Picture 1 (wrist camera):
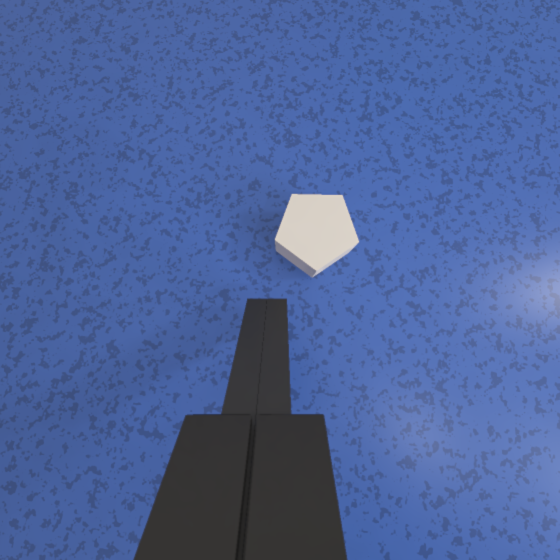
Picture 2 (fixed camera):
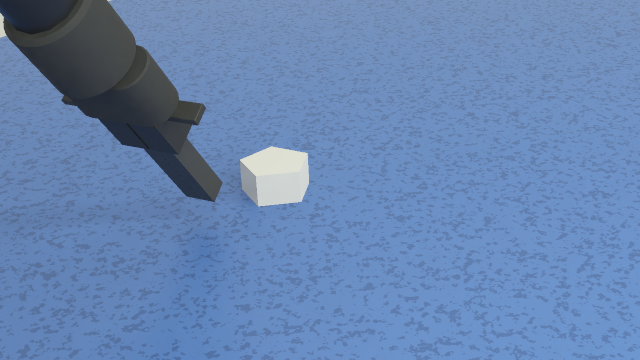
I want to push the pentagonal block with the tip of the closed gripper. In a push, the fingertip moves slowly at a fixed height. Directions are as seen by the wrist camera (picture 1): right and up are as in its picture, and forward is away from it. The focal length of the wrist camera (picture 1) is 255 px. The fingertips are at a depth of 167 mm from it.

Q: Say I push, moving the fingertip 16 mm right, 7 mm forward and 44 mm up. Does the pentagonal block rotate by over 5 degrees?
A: Yes
